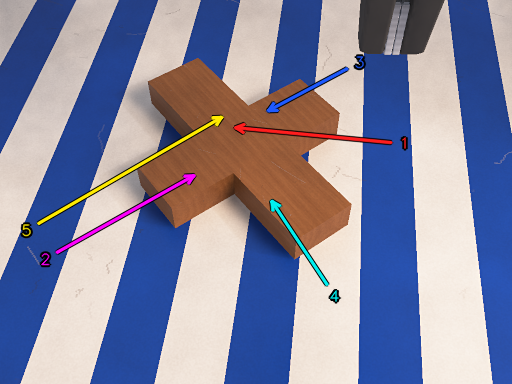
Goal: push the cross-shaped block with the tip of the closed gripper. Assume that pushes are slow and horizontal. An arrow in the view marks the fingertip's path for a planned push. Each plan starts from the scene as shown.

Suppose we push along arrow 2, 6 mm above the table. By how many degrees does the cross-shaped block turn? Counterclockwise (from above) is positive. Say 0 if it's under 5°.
0

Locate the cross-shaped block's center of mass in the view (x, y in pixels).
[241, 148]

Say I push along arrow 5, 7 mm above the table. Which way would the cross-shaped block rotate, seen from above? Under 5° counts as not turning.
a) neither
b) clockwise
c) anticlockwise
b
